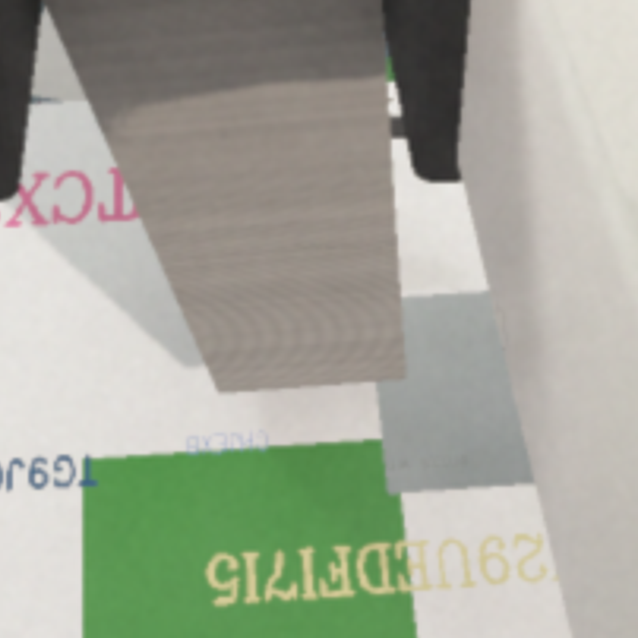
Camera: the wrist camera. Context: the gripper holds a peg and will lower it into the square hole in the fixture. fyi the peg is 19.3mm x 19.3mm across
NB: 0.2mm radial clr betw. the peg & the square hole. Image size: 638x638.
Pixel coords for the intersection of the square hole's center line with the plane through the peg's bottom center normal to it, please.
(474, 376)
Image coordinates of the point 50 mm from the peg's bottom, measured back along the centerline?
(257, 78)
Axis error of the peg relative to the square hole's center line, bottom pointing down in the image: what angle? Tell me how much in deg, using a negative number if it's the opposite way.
+4
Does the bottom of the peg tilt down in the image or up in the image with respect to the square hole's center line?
down
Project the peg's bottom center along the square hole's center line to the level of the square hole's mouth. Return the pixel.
(304, 300)
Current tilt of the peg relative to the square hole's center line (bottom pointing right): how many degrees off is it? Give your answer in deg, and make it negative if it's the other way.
+7
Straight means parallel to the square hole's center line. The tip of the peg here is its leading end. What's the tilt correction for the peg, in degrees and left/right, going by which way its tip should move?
7° left
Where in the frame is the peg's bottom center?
(305, 292)
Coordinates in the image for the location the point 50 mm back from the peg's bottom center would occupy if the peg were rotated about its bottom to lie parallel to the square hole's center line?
(331, 115)
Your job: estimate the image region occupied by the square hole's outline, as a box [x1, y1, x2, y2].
[365, 281, 582, 494]
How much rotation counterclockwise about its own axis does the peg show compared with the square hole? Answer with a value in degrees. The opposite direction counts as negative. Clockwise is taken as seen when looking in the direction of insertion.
-1
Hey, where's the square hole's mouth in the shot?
(469, 383)
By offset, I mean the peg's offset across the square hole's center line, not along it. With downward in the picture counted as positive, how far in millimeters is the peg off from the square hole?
-8.5 mm
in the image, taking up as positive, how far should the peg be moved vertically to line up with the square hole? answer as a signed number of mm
-8.5 mm
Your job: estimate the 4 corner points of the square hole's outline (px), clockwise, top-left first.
(365, 292), (545, 281), (582, 480), (388, 494)
